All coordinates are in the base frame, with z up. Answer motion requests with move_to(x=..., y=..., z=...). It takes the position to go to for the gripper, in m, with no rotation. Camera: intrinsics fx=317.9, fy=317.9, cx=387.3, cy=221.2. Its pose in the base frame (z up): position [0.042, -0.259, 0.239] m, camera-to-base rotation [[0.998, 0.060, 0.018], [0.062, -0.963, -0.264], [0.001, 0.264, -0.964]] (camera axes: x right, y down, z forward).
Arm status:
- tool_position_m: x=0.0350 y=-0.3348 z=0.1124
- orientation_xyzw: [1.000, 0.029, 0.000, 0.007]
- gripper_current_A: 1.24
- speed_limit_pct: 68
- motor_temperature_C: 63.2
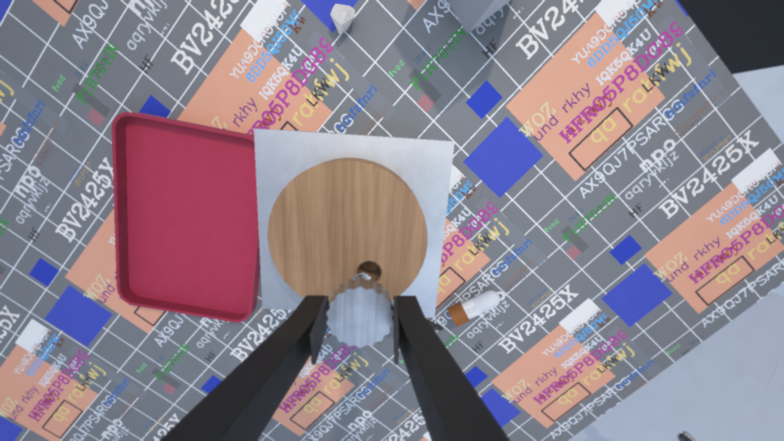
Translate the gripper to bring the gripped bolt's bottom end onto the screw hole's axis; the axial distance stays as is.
move_to(x=0.0380, y=-0.3300, z=0.1124)
